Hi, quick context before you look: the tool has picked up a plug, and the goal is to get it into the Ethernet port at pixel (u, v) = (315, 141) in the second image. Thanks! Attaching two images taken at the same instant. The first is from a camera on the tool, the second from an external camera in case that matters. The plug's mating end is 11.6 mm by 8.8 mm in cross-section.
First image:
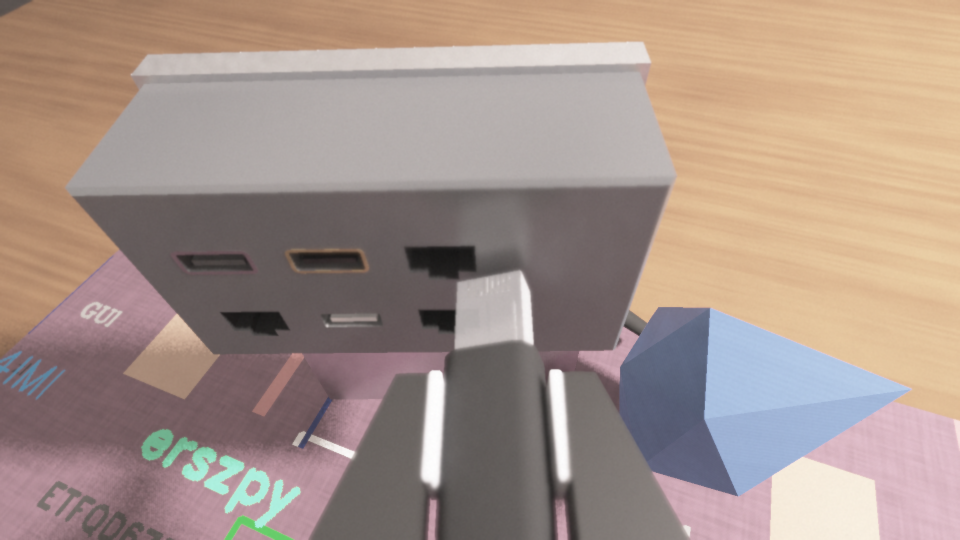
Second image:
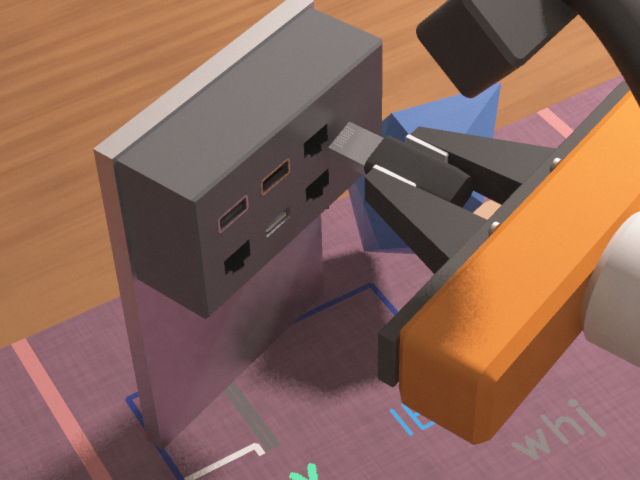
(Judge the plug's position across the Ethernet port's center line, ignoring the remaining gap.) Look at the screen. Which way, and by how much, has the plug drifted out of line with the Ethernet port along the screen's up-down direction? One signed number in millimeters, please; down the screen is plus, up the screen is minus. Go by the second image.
-4 mm

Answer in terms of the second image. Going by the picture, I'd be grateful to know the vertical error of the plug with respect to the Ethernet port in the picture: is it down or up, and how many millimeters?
Up, 4 mm

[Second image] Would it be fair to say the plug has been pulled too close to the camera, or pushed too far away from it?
pushed

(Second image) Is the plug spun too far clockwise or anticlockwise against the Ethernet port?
anticlockwise

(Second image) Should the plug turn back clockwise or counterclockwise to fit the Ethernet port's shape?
clockwise
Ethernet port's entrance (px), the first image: (441, 259)
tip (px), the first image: (493, 286)
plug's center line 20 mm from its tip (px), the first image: (495, 388)
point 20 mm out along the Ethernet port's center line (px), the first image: (434, 359)
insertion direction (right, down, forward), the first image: [0.01, -0.78, 0.62]
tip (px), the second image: (340, 140)
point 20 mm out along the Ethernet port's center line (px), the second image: (366, 166)
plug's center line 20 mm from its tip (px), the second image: (390, 164)
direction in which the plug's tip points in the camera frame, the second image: [-0.79, -0.42, 0.45]
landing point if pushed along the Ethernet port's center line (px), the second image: (333, 137)
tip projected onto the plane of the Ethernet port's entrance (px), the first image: (493, 274)

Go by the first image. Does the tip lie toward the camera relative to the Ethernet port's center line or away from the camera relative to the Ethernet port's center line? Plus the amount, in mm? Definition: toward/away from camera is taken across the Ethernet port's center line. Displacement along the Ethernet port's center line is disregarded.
4 mm away

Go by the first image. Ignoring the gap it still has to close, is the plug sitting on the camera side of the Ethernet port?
No
